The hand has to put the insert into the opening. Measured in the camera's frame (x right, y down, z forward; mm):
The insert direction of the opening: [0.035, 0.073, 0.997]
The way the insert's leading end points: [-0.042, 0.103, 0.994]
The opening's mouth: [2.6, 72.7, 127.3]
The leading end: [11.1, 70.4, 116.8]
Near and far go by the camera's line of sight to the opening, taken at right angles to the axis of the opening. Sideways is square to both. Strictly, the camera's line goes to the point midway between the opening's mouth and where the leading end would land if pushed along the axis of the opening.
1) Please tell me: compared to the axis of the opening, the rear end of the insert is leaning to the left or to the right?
Right
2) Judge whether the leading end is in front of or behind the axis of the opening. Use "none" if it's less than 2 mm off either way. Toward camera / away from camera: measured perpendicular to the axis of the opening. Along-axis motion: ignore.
none
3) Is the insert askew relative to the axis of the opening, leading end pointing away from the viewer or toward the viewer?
Away
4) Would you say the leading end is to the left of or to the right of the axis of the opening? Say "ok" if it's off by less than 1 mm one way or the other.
Right
